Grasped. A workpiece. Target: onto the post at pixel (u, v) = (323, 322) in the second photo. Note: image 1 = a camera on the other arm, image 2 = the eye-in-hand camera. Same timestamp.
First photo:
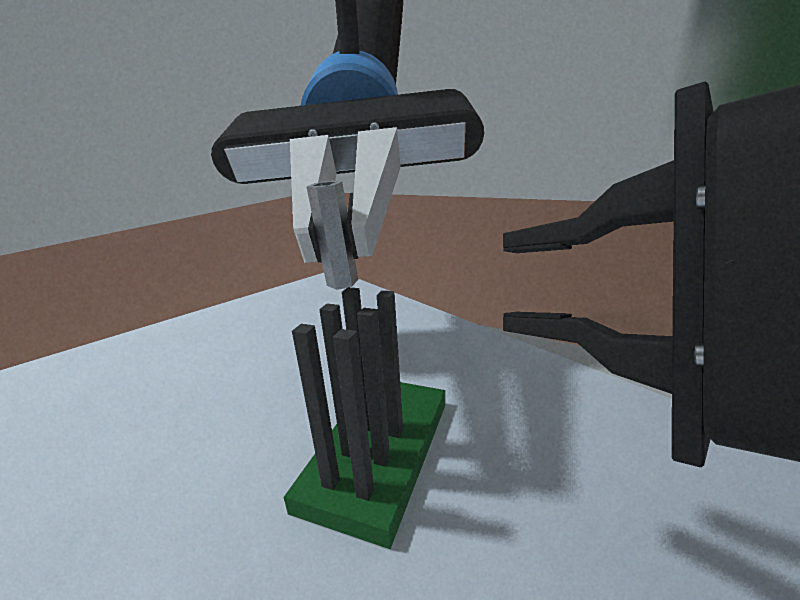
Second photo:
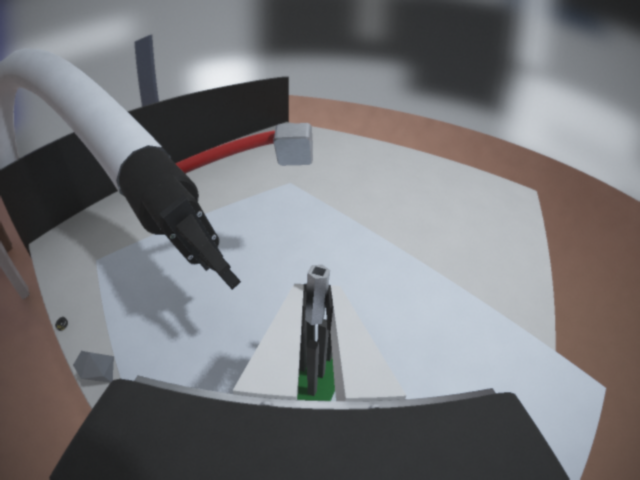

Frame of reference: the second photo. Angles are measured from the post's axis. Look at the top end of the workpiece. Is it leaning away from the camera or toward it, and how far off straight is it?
Away from the camera, 3.2 degrees
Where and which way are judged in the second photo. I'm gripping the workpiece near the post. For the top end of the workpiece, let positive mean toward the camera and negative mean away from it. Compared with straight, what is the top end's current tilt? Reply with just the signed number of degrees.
-3.2
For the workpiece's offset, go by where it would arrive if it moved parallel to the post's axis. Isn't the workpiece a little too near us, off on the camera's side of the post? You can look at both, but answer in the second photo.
Yes
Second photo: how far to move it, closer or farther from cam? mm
farther, 3.2 mm
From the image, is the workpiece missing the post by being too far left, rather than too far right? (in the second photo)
Yes
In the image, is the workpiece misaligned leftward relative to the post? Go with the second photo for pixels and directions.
Yes
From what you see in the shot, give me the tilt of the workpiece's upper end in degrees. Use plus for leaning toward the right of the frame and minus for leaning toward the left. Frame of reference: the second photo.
2.6°
